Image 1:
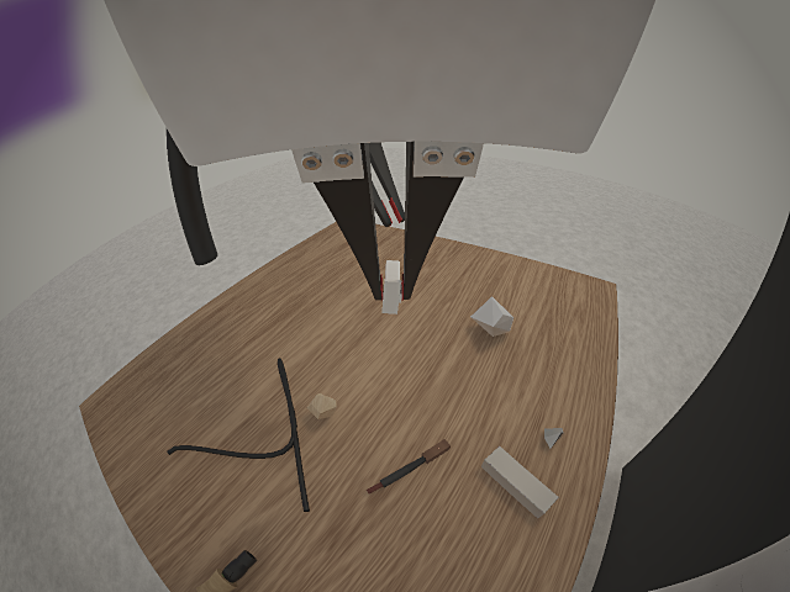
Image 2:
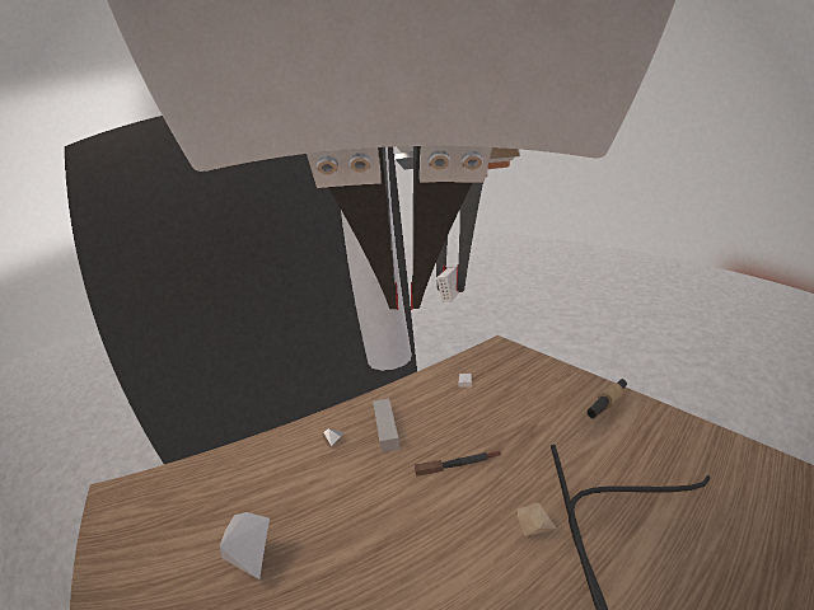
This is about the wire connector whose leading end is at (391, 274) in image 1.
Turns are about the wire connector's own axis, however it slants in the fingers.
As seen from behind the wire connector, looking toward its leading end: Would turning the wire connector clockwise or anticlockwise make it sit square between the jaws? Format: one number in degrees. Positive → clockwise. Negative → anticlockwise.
-6
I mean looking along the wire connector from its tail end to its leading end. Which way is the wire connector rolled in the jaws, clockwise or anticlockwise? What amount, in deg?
6° clockwise
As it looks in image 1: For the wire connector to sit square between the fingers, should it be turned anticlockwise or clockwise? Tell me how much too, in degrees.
6° anticlockwise
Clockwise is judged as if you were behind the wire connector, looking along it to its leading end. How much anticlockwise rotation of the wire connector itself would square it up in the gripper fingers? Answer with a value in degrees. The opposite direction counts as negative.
6
